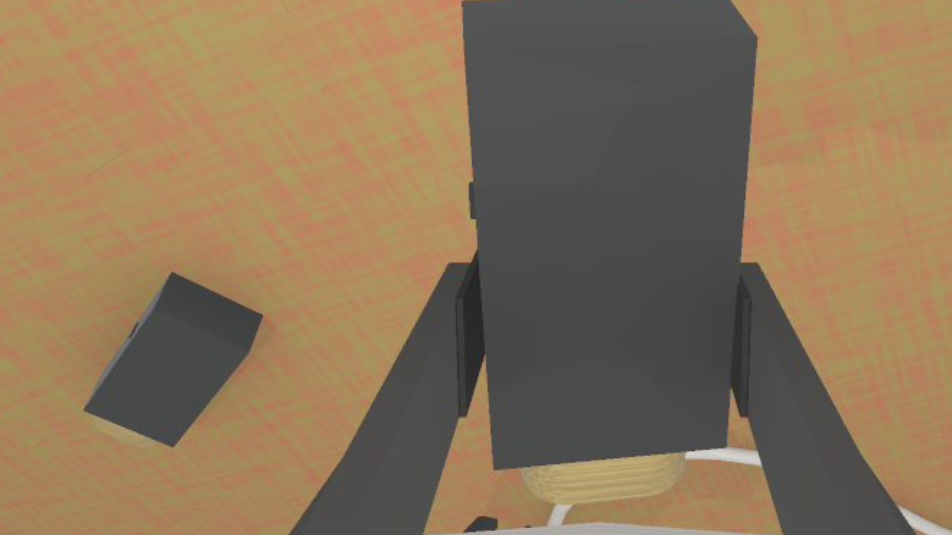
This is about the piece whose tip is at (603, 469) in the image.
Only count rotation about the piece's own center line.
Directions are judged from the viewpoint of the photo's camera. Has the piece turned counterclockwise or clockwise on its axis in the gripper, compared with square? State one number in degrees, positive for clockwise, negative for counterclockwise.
-8
